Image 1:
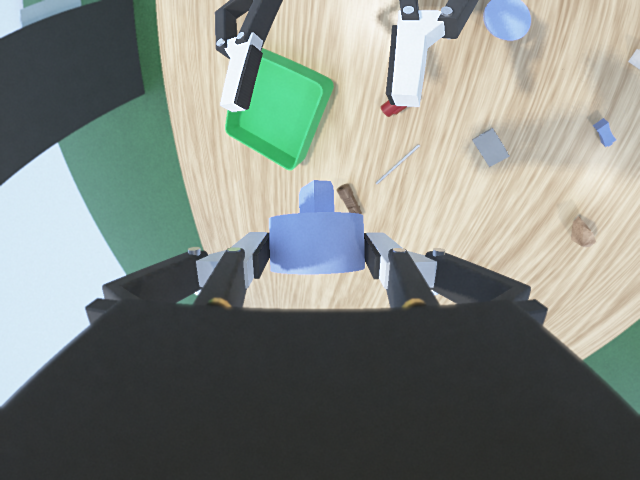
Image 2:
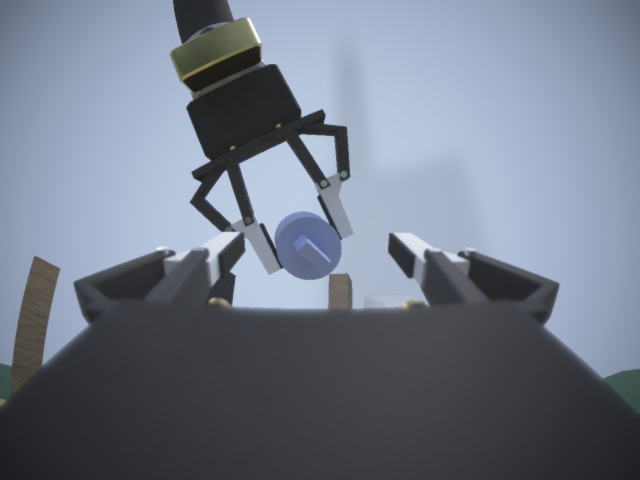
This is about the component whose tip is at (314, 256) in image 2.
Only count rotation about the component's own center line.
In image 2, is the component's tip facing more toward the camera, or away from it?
toward
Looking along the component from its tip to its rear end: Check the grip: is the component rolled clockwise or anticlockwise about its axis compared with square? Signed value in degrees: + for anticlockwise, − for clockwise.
20
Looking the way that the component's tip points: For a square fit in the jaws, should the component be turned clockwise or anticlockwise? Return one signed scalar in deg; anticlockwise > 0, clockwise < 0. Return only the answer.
20
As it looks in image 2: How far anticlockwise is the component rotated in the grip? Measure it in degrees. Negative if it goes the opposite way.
20
